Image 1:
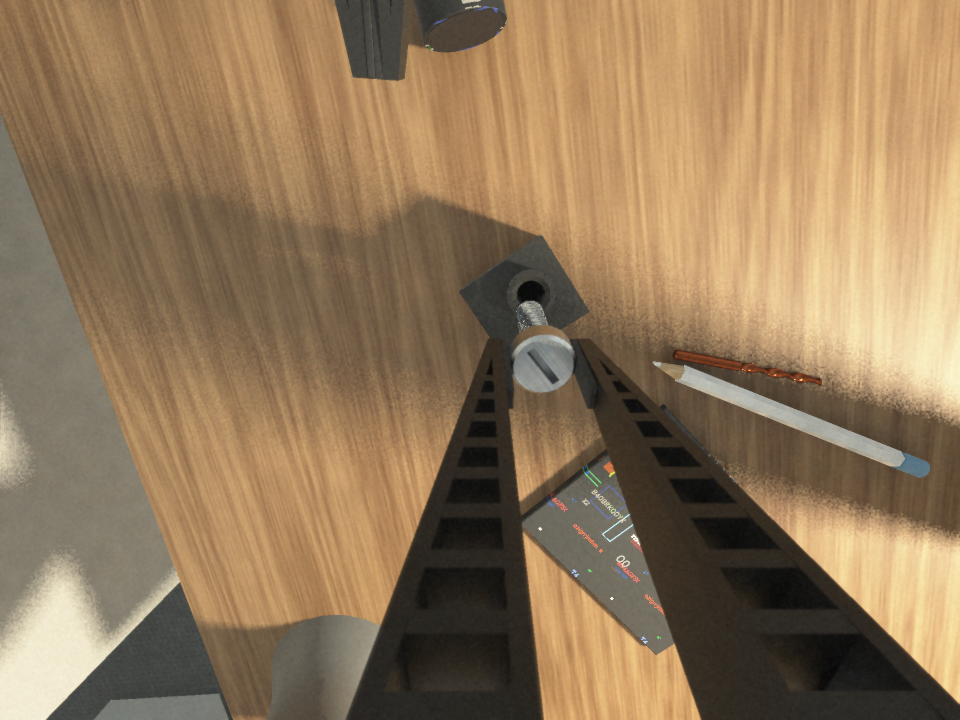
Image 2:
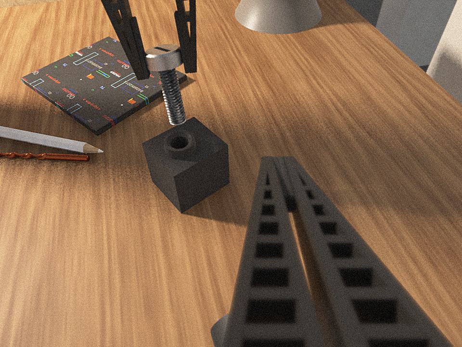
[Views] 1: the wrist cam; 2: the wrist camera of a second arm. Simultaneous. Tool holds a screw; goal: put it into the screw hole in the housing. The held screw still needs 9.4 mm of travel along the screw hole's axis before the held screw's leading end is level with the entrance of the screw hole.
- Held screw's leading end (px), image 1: (529, 312)
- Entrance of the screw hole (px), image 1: (531, 295)
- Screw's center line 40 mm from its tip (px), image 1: (543, 365)
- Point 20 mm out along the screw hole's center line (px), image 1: (533, 302)
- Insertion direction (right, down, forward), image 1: [0.07, -0.26, 0.96]
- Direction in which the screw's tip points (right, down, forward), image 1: [0.00, -0.46, 0.89]
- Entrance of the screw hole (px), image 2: (179, 140)
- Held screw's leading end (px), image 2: (178, 121)
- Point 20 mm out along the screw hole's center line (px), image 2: (174, 112)
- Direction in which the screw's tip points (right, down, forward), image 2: [0.11, 0.81, 0.58]
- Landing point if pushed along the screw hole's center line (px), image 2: (180, 133)
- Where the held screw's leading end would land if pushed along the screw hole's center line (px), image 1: (528, 308)

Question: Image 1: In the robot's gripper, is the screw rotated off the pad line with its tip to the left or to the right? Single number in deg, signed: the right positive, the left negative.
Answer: 0

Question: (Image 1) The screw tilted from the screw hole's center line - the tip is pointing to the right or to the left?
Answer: Left

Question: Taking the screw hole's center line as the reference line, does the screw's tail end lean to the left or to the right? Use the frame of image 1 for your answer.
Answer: Right

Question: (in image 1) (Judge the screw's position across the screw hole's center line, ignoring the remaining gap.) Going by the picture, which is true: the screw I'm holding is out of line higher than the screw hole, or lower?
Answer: lower

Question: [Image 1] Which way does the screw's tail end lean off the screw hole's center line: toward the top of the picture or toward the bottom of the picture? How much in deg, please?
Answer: Down, 13°

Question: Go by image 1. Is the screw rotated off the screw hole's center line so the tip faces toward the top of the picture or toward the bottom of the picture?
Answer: Up

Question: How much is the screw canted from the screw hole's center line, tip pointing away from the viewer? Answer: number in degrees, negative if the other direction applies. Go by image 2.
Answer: -13

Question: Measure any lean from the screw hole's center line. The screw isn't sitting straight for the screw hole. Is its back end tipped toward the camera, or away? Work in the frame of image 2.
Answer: Away

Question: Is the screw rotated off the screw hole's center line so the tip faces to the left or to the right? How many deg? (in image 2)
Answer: Right, 3°

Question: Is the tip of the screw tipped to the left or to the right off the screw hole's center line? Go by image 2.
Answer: Right
